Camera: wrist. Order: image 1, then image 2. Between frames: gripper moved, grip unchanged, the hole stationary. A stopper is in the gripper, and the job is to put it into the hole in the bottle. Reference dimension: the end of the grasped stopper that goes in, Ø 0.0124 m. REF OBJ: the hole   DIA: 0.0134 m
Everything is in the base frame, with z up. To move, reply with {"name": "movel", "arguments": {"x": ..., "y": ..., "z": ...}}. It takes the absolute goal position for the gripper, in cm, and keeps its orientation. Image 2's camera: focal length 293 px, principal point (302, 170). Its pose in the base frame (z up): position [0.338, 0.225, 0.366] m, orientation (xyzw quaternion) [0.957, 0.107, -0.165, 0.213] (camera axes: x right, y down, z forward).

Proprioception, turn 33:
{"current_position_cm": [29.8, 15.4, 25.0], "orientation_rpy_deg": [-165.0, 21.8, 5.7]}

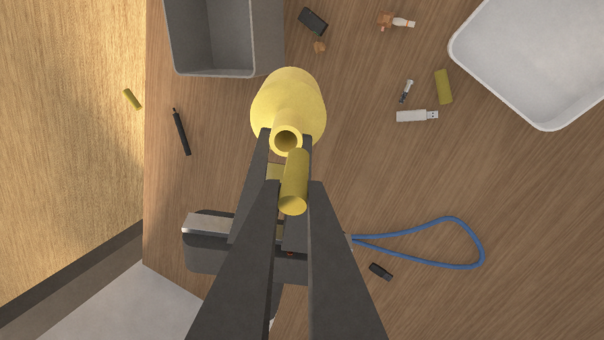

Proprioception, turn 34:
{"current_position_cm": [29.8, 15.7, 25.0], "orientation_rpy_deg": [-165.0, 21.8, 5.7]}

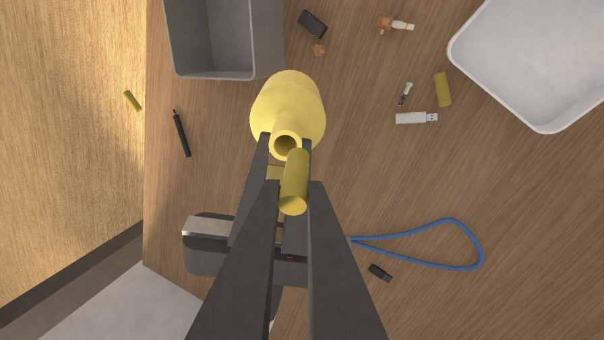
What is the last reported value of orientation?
[-165.0, 21.8, 5.7]

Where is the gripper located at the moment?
[29.8, 15.7, 25.0]

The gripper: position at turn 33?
[29.8, 15.4, 25.0]
